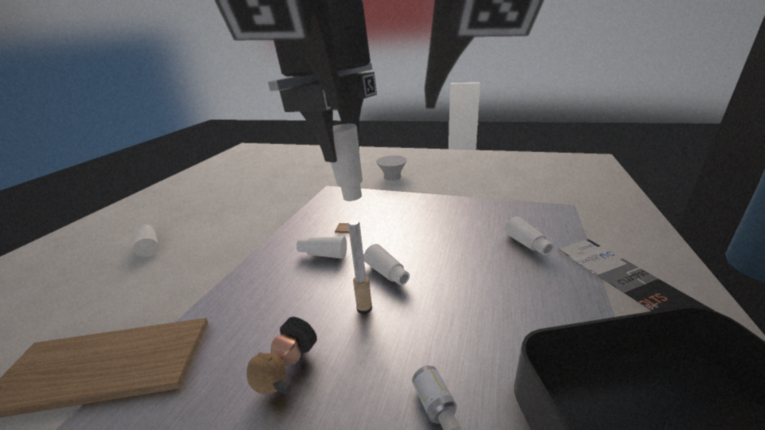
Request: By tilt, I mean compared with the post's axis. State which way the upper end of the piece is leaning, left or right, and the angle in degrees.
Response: Left, 4 degrees
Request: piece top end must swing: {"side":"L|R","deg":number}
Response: {"side":"R","deg":4}
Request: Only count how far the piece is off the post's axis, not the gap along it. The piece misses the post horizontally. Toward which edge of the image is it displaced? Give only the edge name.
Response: right
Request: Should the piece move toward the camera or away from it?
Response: toward
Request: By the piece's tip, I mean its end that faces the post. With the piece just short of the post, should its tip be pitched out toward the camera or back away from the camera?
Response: Back away from the camera
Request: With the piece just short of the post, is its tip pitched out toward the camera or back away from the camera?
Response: Out toward the camera
